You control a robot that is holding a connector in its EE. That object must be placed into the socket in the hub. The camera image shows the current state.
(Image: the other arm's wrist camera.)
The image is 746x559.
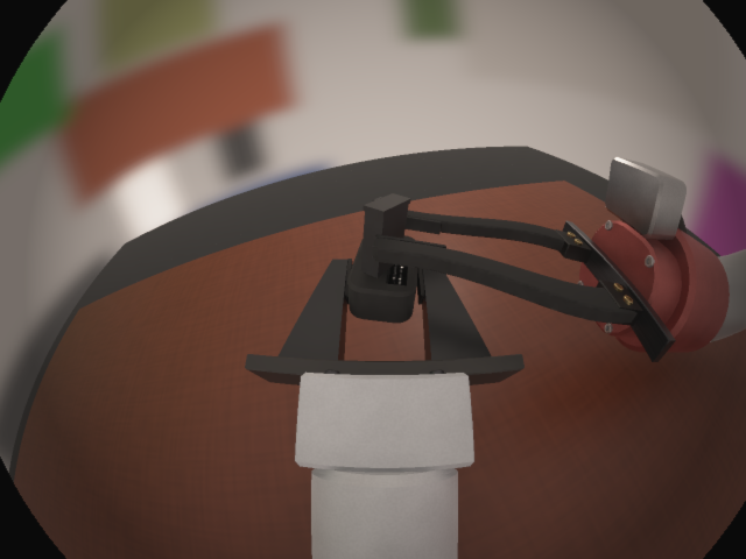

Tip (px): (381, 265)
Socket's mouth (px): (398, 269)
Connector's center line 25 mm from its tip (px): (388, 206)
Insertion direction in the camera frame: [-0.04, 0.76, 0.64]
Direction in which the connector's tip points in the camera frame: [-0.10, 0.81, 0.58]
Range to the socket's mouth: 10.6 cm
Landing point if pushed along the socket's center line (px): (381, 267)
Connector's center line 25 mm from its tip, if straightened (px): (383, 208)

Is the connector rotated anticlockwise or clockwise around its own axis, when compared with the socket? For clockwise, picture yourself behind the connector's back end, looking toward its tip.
Clockwise

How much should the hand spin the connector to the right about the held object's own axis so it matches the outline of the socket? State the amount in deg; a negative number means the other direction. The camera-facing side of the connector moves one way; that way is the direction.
+25

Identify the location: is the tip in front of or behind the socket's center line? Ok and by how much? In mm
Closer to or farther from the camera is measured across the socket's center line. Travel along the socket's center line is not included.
Behind, 0.9 mm

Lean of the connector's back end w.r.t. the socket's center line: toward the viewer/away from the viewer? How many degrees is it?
Away, 4°

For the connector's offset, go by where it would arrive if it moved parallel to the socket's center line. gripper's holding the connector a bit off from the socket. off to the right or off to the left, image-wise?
to the left

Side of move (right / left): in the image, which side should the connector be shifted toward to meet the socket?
Right

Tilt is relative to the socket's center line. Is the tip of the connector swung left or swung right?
It's swung left.

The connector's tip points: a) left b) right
a

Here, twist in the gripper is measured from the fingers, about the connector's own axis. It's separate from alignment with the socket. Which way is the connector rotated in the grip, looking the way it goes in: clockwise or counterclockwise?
clockwise

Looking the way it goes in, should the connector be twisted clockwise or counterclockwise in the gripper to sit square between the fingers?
It should be twisted counterclockwise in the gripper.
